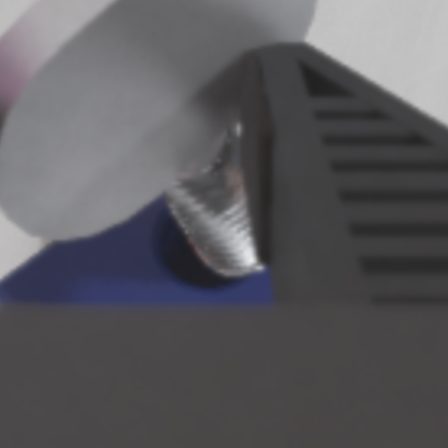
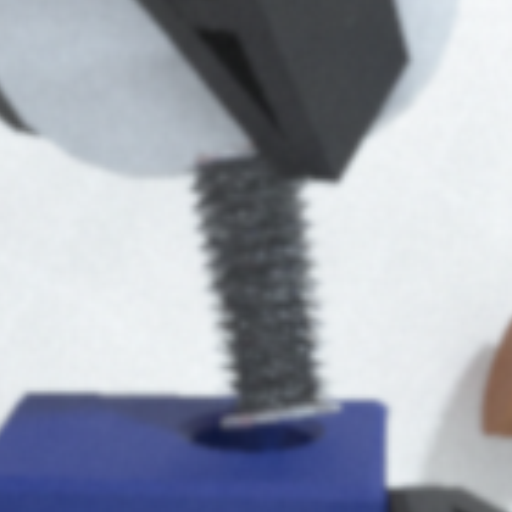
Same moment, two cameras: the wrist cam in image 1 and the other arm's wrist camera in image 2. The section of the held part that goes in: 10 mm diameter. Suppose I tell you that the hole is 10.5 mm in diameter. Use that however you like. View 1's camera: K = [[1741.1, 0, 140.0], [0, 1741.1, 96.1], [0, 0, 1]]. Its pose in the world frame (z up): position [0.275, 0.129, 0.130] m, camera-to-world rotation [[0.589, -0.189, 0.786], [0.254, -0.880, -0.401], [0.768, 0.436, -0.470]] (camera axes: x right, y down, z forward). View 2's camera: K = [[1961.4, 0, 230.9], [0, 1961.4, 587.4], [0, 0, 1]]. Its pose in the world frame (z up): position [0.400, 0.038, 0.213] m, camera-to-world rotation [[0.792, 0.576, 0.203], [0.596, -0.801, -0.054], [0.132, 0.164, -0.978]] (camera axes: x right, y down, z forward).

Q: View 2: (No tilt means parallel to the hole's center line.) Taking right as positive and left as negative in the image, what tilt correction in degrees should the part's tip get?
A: -8°
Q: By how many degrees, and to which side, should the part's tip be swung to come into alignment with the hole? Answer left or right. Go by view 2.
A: 8 degrees, left
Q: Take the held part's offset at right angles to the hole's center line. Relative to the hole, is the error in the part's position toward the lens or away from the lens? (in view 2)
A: Toward the lens
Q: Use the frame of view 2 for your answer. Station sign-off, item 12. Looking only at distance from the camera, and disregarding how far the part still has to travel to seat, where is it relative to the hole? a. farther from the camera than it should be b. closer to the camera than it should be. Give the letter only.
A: b
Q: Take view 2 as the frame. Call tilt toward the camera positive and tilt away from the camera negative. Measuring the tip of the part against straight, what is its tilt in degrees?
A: +17°
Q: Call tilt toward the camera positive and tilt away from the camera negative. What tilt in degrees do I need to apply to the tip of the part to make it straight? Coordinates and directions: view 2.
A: -17°
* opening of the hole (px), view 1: [207, 240]
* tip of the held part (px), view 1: [241, 237]
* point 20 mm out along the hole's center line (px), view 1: [213, 162]
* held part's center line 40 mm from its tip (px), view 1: [124, 28]
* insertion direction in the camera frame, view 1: [0.01, 0.46, 0.89]
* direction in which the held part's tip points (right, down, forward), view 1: [0.31, 0.54, 0.79]
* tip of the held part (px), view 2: [281, 420]
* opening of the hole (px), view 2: [251, 429]
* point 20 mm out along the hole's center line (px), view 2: [251, 186]
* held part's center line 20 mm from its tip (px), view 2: [246, 172]
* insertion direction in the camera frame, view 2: [0.00, 0.93, 0.37]
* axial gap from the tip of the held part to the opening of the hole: 1.6 mm
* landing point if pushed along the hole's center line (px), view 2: [281, 439]
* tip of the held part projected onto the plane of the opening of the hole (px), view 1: [240, 243]
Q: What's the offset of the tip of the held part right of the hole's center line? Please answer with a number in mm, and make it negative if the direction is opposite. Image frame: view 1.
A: 3.6
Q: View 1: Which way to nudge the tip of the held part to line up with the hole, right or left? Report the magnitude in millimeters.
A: left, 3.6 mm
